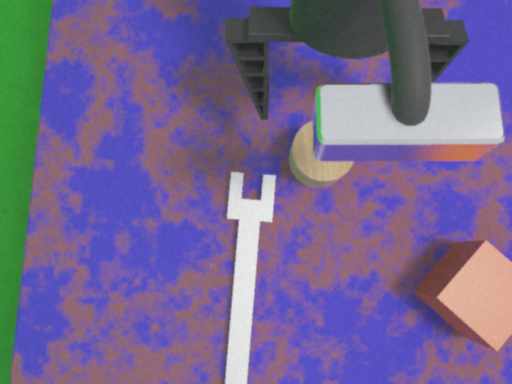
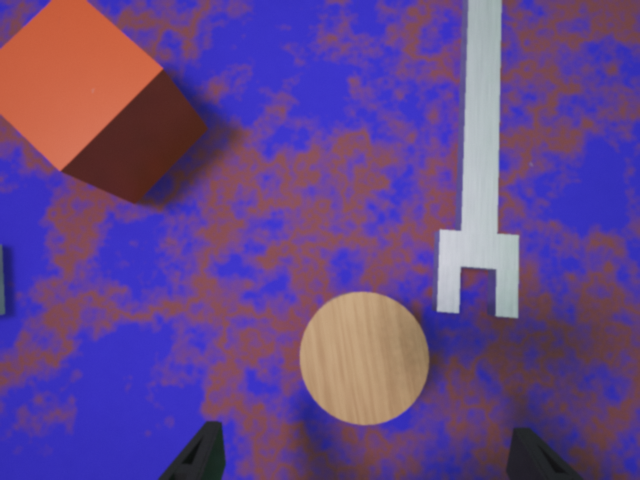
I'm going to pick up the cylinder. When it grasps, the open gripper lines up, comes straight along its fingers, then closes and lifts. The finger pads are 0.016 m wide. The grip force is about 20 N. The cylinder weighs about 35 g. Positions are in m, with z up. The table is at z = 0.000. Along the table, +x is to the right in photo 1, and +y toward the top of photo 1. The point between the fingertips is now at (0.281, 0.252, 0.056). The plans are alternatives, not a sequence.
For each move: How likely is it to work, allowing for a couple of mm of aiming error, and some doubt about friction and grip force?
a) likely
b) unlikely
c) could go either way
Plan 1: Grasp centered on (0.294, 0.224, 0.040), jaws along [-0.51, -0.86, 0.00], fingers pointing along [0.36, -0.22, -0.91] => c
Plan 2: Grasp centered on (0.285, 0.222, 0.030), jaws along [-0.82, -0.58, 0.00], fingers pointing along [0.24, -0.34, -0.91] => a
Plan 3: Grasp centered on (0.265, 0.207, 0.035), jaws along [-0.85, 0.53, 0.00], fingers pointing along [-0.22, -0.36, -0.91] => b
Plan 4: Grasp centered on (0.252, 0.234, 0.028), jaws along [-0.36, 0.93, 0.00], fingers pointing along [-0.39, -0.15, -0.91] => b
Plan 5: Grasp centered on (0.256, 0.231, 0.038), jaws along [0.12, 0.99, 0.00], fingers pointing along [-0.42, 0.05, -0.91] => b
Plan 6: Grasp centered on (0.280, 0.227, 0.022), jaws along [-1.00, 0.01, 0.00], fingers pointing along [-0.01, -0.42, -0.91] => a
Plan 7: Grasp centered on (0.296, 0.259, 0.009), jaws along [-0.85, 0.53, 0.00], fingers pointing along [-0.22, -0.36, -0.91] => b
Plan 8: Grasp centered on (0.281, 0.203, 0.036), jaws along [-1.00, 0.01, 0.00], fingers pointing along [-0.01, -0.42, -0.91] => b
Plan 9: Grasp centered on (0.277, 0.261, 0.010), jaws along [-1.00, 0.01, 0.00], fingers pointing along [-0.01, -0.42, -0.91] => b
